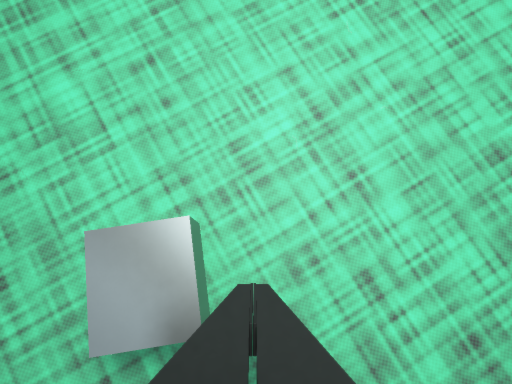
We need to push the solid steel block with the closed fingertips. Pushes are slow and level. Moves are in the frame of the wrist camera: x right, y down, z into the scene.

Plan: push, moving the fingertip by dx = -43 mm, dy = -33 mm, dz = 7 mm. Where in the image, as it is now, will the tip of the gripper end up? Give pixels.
[152, 211]

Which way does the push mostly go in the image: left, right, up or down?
left

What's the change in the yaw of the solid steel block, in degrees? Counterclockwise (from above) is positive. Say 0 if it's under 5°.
34

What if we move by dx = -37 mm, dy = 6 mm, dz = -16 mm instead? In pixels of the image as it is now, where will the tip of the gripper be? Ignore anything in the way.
[149, 325]

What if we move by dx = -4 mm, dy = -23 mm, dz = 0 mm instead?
[243, 238]
